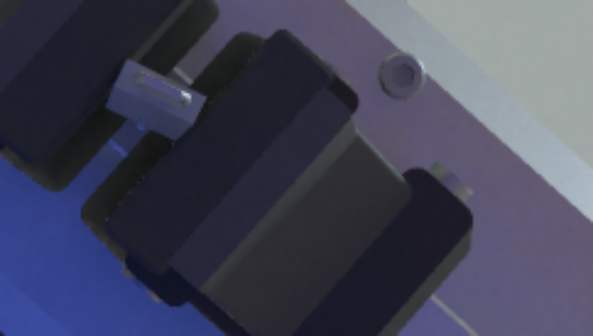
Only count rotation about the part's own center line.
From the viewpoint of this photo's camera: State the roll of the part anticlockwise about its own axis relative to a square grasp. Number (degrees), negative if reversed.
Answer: 16
